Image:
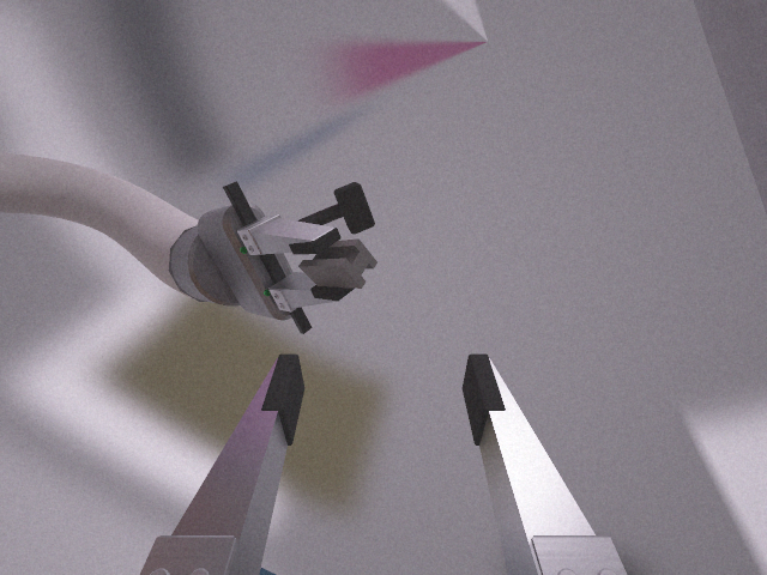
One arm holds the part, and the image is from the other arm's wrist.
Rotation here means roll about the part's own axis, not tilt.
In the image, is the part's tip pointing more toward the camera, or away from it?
Toward
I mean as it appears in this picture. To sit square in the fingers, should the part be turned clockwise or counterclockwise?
Clockwise
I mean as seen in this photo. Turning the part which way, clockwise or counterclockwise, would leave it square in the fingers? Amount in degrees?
Clockwise, 20.0°
